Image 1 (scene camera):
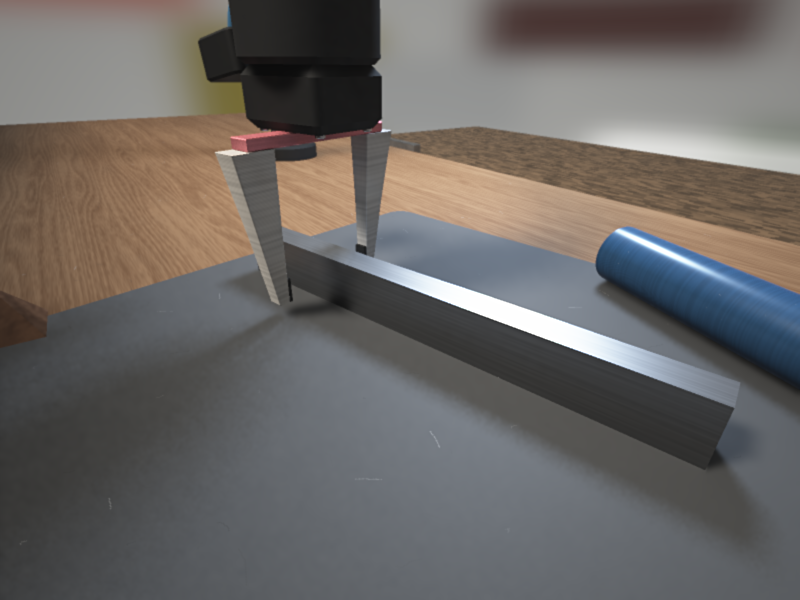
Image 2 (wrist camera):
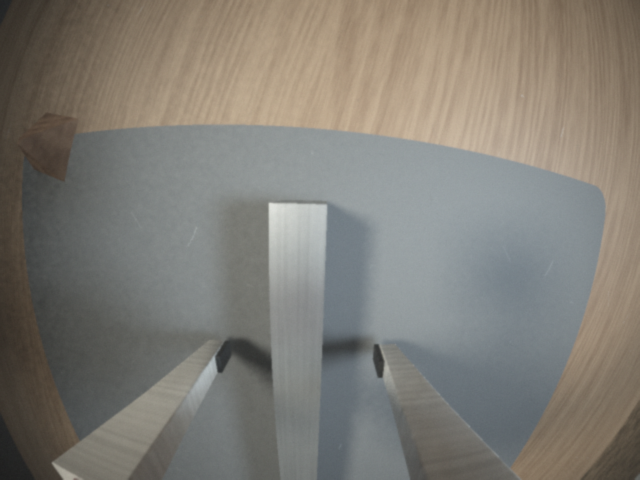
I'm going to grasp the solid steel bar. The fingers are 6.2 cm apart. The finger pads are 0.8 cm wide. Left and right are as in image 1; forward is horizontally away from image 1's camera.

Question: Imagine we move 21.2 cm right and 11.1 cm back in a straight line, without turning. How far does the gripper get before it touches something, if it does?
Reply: About 10.9 cm
